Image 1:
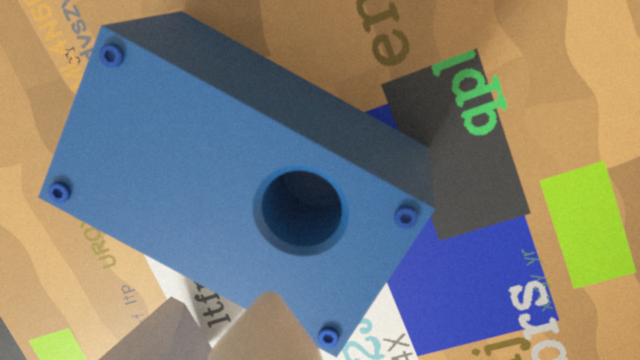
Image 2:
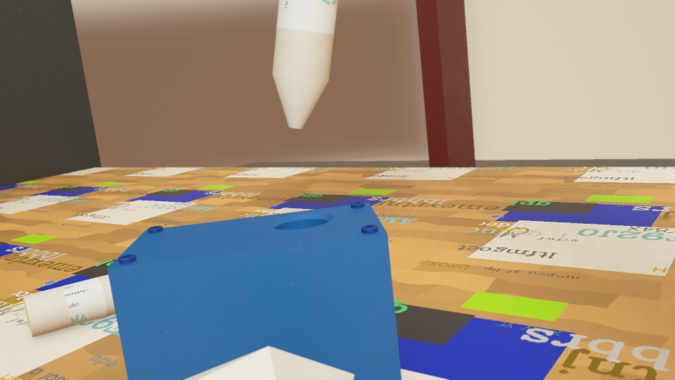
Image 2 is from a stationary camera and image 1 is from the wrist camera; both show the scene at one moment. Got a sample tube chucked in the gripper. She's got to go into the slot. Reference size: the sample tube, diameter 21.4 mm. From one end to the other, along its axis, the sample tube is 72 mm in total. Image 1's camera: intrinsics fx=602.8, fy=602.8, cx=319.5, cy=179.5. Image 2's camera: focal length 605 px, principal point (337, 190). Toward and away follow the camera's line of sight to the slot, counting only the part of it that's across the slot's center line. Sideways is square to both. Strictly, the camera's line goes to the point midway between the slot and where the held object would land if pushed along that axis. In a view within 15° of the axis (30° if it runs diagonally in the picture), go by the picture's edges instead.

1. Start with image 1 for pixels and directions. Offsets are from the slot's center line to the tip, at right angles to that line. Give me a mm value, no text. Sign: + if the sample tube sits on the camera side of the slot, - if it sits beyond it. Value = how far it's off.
-4.6
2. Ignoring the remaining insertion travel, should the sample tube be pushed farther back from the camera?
No.
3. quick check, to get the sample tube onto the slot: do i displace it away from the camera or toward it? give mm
toward the camera, 4.6 mm
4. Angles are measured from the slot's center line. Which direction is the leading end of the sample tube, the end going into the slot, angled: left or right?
left
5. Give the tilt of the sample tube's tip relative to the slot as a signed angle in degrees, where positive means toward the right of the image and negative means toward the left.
-12°
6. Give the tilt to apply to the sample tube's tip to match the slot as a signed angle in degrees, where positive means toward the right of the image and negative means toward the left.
+12°
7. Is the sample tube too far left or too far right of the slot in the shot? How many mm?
Right, 2.0 mm
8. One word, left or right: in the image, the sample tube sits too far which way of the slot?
right
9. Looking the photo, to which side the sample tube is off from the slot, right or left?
Right
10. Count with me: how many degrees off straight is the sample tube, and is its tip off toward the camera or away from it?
4 degrees, toward the camera.
